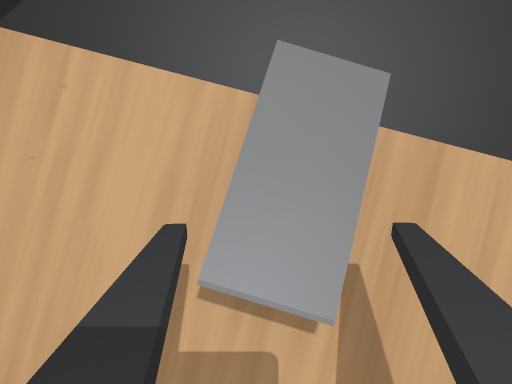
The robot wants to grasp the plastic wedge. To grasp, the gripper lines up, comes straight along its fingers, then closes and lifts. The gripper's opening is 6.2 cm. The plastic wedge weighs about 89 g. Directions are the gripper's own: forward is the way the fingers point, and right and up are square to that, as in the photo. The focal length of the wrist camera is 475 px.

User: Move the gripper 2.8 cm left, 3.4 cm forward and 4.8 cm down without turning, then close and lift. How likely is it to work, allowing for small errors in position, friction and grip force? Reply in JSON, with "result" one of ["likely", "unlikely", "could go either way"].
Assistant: {"result": "unlikely"}
